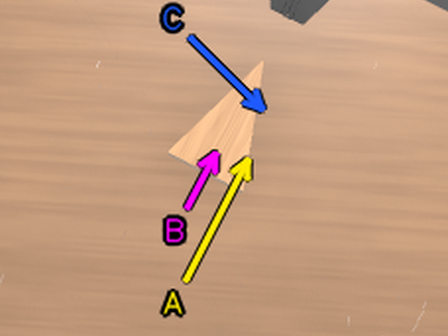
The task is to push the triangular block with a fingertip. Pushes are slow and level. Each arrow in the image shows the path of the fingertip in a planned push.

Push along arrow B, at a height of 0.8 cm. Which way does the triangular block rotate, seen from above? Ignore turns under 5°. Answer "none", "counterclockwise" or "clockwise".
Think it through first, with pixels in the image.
The push goes from [187, 207] to [215, 154].
In the image, it goes mostly up.
The center of mass is at [224, 135].
The push's line passes through the center of mass.
Pushing up, through the center of mass, slides it with almost no turn.
Answer: none
